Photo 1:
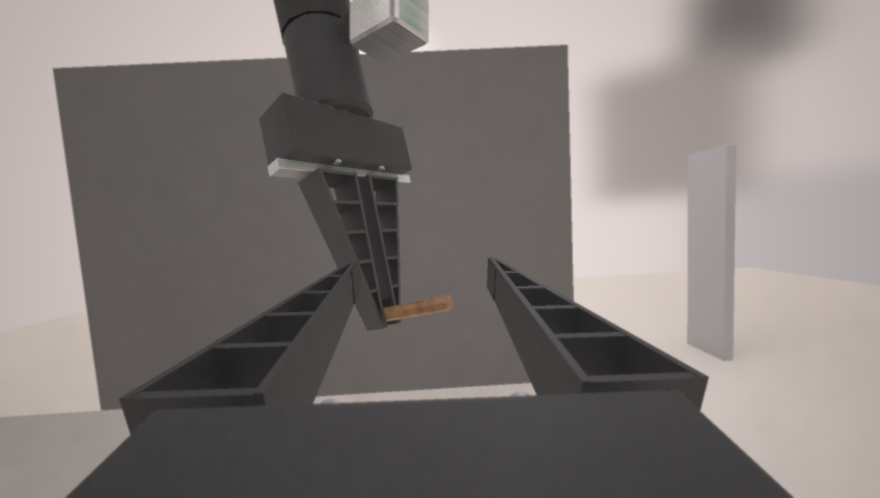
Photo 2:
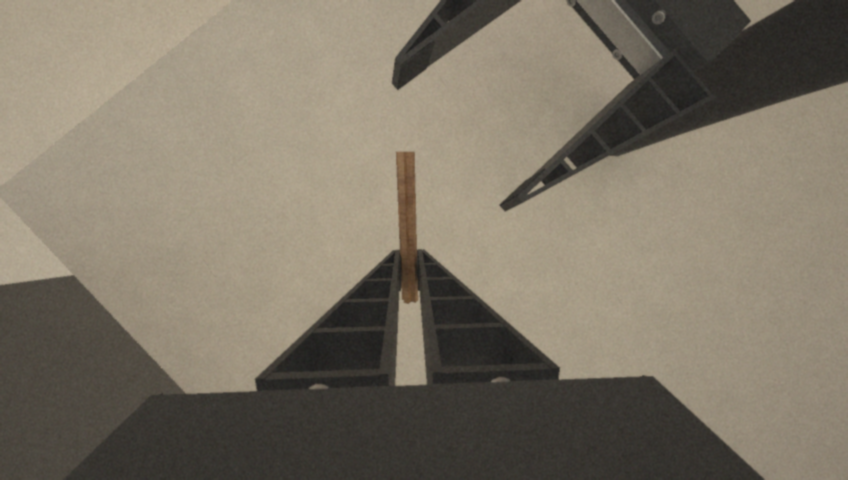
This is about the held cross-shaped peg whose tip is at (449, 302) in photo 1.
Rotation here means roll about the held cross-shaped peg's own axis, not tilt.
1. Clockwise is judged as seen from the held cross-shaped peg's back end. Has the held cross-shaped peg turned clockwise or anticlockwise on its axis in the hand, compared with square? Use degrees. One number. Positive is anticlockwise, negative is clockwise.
29.5
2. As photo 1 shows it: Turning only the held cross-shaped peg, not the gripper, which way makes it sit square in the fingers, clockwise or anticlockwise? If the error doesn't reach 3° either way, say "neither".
Anticlockwise
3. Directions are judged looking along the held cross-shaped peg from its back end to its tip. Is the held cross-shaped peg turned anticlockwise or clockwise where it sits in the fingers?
Anticlockwise
